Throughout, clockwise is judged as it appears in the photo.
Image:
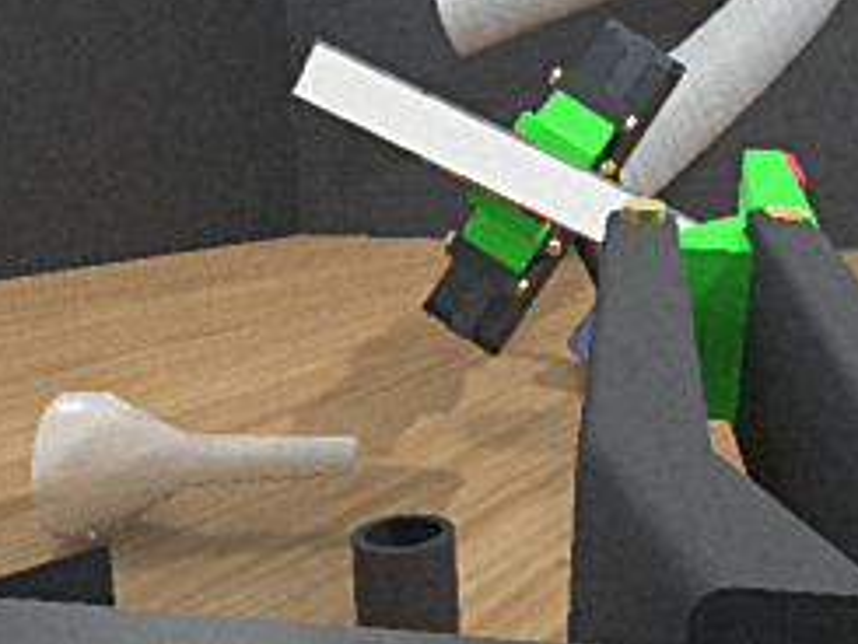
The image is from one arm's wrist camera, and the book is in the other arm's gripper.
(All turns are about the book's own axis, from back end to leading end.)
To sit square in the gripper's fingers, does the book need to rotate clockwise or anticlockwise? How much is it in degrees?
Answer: clockwise, 7.6°
